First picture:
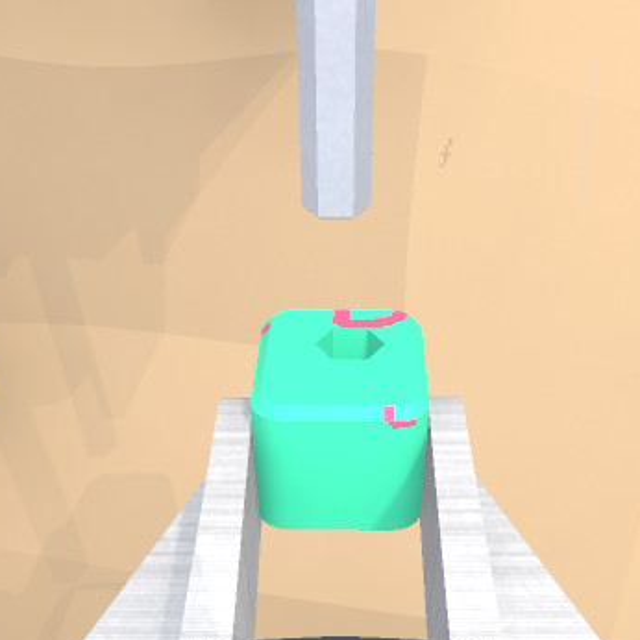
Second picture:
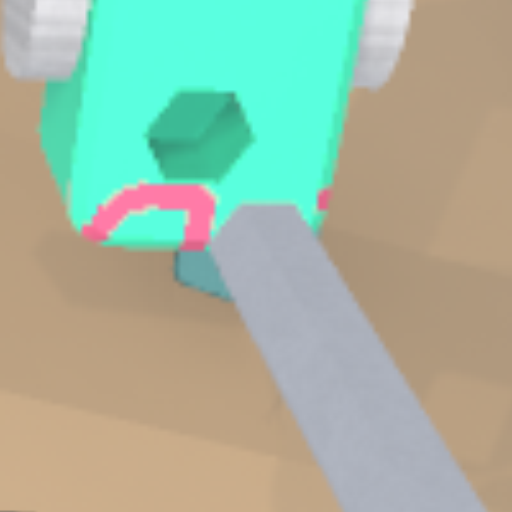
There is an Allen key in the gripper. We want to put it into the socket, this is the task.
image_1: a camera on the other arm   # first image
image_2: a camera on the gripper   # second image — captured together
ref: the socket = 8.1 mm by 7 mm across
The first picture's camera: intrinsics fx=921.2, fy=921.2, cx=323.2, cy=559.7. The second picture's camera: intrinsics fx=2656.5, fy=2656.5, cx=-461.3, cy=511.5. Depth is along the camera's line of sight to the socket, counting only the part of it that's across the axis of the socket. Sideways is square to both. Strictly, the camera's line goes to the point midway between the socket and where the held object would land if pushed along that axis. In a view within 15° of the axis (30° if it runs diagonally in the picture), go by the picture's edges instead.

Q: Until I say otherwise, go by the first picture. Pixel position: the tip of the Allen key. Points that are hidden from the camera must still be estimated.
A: [336, 209]

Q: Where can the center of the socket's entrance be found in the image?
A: [349, 343]

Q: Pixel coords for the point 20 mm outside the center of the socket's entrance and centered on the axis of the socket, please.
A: [351, 163]

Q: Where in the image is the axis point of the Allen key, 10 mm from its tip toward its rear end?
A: [336, 107]

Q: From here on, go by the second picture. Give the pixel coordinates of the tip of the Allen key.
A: [259, 243]

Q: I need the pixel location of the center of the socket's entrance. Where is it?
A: [199, 136]

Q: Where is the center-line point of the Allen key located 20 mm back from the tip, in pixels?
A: [329, 367]

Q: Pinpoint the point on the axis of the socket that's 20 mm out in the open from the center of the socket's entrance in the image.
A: [258, 242]

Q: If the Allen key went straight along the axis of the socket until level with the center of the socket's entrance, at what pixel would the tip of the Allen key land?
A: [216, 166]

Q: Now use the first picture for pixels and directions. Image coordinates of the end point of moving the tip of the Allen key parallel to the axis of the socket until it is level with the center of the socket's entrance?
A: [336, 333]

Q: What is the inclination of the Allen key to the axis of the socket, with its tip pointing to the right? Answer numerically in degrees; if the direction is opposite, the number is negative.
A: 0

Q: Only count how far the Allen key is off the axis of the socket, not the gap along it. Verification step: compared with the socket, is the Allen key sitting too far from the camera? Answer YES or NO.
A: YES

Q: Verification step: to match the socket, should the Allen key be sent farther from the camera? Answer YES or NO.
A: NO

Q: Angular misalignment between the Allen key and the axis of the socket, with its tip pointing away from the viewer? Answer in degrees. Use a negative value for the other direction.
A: 0
